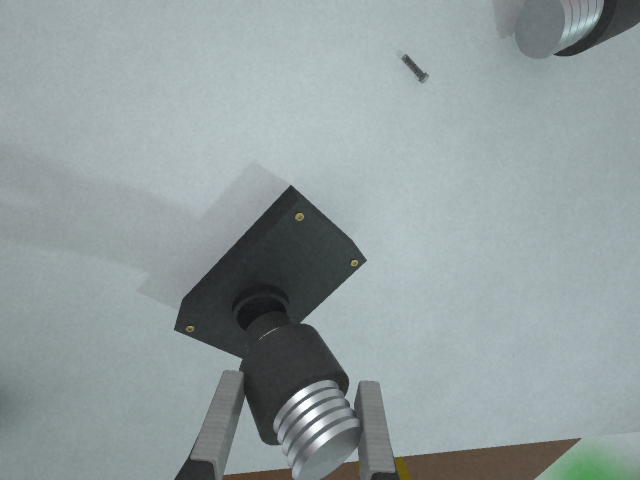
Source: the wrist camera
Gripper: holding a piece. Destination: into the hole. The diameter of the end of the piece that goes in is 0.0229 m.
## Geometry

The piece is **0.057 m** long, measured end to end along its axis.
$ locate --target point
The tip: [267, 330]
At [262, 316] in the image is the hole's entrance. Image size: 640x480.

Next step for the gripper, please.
Tilt the piece's tail end 16 degrees left, pivoting on its tip. Shift the piece 2.0 mm left and 3.5 mm away from the camera. Then guide it straight in.
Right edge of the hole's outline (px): [286, 312]
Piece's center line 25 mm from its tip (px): [290, 373]
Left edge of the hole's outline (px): [237, 320]
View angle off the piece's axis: 50 degrees
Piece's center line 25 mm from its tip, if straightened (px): [273, 377]
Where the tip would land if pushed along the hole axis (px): [265, 311]
